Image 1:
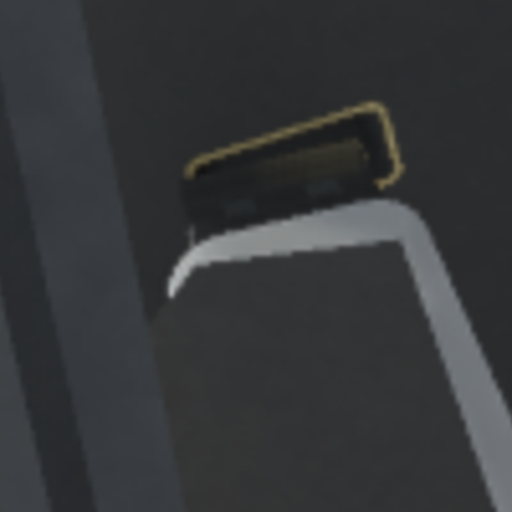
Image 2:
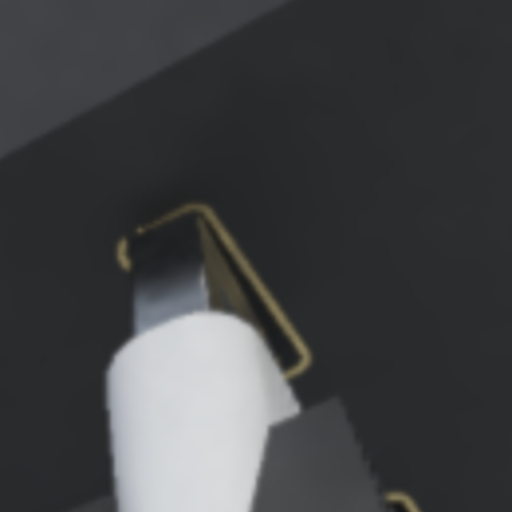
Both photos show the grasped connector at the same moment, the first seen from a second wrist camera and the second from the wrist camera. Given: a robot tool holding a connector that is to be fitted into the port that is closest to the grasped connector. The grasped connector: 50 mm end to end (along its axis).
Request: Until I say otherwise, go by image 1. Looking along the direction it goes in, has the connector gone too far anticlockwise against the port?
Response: No

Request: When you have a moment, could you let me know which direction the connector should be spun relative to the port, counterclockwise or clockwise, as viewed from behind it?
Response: Counterclockwise

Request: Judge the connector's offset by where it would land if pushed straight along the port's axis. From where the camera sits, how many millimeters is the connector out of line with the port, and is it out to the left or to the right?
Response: 1.6 mm, to the left
